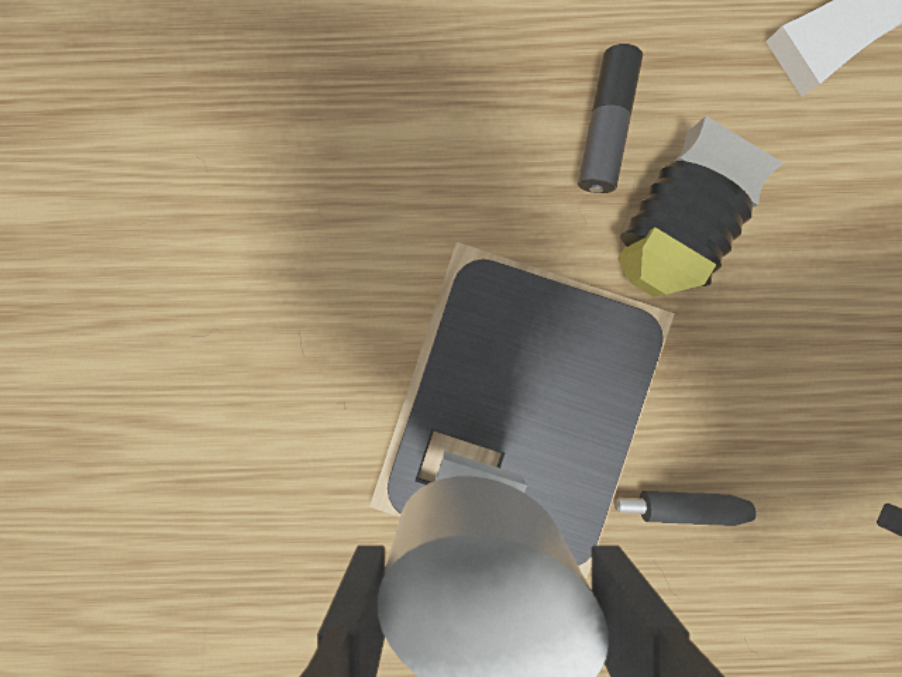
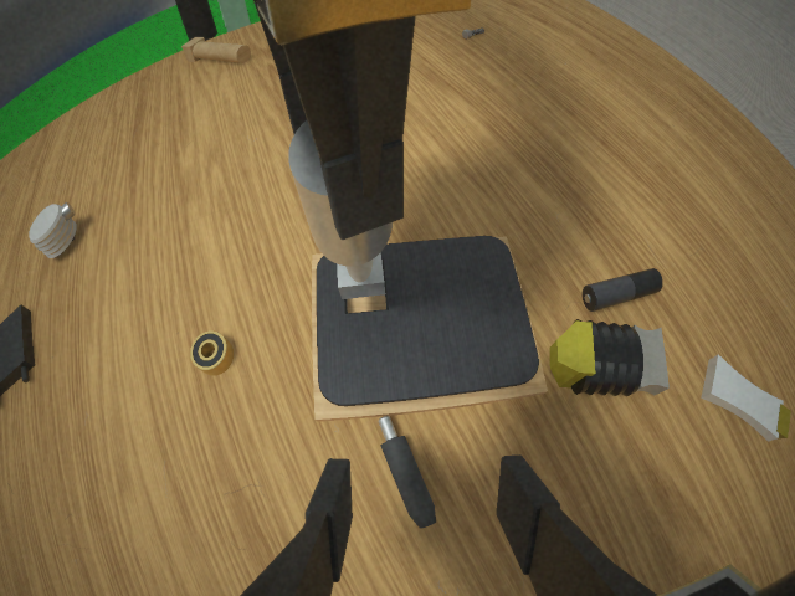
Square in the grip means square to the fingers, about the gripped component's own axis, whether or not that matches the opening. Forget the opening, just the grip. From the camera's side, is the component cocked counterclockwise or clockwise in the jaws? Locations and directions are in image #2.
clockwise
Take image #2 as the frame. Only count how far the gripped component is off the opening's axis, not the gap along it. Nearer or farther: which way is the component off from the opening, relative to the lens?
Nearer
